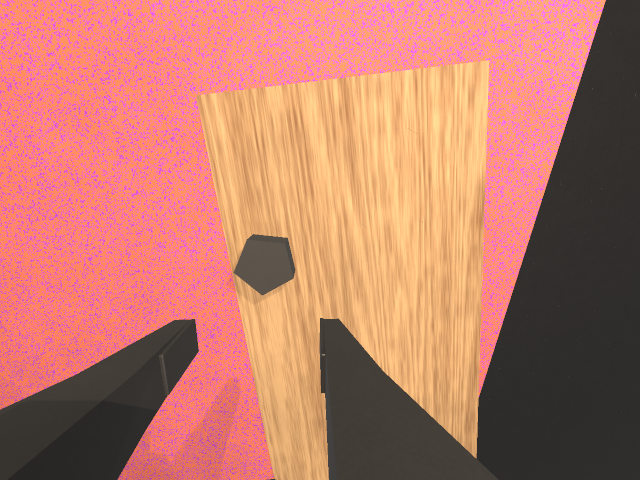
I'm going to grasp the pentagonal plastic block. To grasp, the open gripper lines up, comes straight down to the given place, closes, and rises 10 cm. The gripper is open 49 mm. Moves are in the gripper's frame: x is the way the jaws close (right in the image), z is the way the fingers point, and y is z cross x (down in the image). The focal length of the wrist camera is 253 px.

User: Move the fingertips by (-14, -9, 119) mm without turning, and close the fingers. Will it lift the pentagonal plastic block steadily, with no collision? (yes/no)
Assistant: yes

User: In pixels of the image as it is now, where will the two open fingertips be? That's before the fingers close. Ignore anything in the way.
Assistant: (243, 242) and (301, 242)

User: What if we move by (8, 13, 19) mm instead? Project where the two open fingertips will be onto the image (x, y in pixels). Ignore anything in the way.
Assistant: (233, 335) and (334, 334)

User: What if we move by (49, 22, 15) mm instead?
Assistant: (319, 356) and (419, 355)

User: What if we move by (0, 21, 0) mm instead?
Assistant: (203, 379) and (319, 378)
